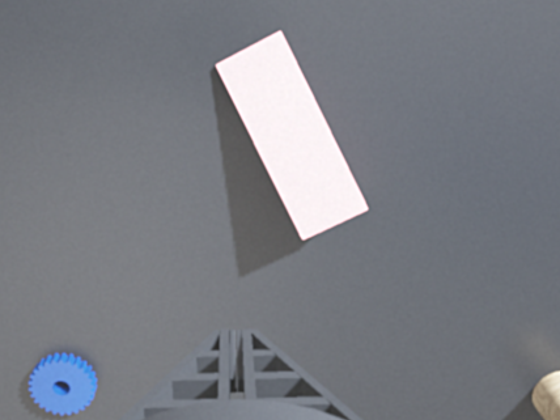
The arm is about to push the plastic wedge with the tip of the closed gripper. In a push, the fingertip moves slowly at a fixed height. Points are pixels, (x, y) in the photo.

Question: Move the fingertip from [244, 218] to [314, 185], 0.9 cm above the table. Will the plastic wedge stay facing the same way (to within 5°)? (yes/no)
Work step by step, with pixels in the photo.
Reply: In the photo, it goes mostly right.
The center of mass is at [301, 155].
The push's line passes below the center of mass.
Pushing right, below the center of mass, turns it counterclockwise.
Answer: no
